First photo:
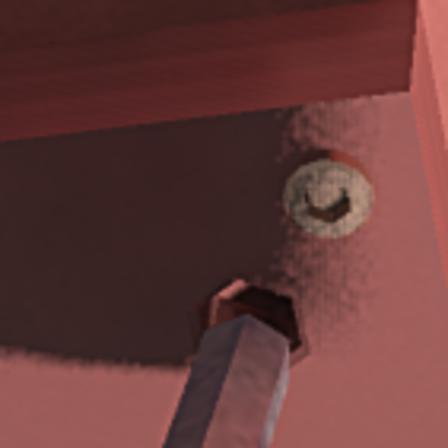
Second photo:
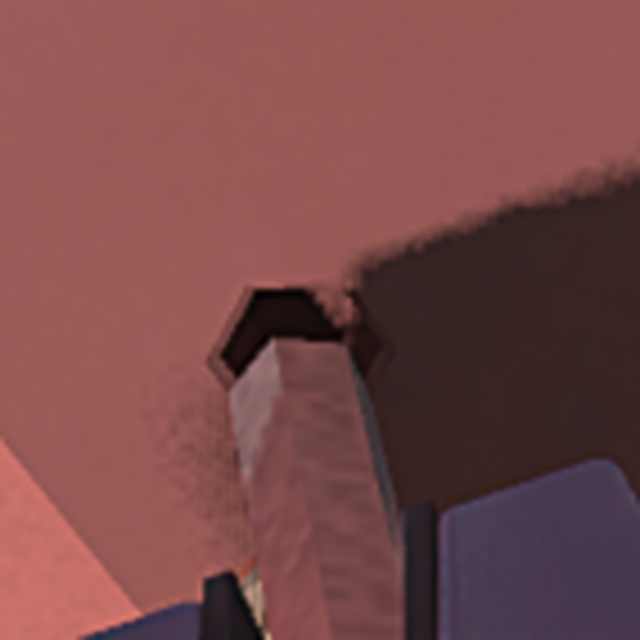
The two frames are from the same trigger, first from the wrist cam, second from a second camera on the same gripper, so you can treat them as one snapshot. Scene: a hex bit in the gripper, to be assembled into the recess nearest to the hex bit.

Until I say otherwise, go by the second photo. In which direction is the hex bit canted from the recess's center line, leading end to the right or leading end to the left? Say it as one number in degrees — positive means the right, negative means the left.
-5
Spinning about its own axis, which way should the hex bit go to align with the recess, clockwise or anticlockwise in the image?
It should go anticlockwise.
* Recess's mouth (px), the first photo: (248, 332)
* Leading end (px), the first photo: (247, 353)
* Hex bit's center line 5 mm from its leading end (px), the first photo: (231, 403)
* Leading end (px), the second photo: (299, 393)
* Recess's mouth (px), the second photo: (301, 356)
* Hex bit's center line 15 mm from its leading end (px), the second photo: (343, 610)
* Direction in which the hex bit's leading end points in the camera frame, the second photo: [-0.12, -0.30, 0.95]
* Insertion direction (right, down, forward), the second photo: [-0.03, -0.30, 0.95]
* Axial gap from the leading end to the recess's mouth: 2.4 mm
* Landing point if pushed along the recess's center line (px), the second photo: (298, 362)
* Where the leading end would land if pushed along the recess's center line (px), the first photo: (252, 329)
